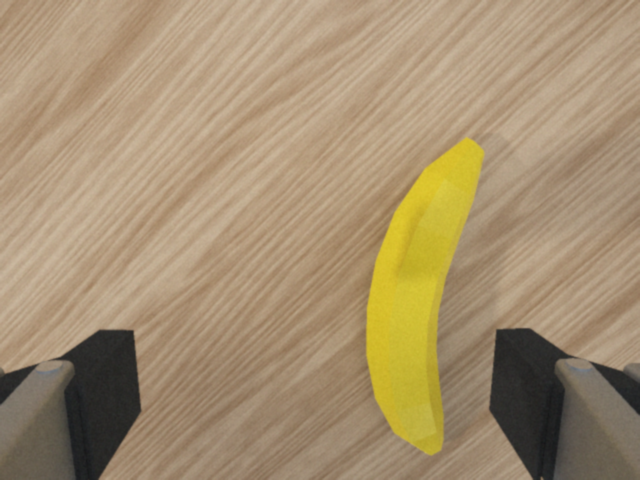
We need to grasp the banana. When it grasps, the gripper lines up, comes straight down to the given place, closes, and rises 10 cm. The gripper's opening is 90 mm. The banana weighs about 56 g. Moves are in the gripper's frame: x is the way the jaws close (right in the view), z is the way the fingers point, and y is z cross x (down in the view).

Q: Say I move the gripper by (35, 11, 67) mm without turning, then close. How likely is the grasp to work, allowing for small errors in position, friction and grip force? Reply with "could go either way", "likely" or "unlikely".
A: could go either way
